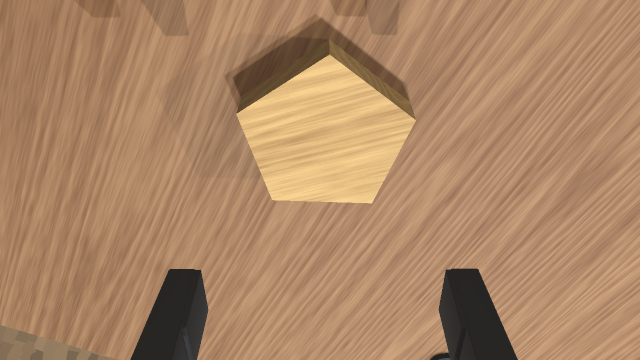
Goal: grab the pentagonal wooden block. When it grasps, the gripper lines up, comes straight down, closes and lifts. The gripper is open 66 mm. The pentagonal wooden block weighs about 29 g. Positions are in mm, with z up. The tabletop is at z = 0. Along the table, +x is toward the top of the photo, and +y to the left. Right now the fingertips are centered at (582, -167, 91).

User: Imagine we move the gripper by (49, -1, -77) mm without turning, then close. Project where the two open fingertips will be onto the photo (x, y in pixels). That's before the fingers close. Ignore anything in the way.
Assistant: (231, 27) and (420, 26)

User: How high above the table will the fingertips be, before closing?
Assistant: 14 mm

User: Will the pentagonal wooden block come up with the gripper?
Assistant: No.

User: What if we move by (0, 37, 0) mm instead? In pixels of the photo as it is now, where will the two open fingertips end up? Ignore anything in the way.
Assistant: (72, 289) and (308, 289)

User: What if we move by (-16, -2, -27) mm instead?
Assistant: (232, 262) and (427, 262)

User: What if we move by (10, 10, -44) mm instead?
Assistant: (197, 172) and (392, 171)

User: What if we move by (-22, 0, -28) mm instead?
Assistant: (226, 275) and (416, 275)

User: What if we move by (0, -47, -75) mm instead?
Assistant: (358, 151) and (525, 150)

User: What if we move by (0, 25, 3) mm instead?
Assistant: (111, 299) and (352, 298)

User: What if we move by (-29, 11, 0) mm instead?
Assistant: (182, 355) and (394, 355)
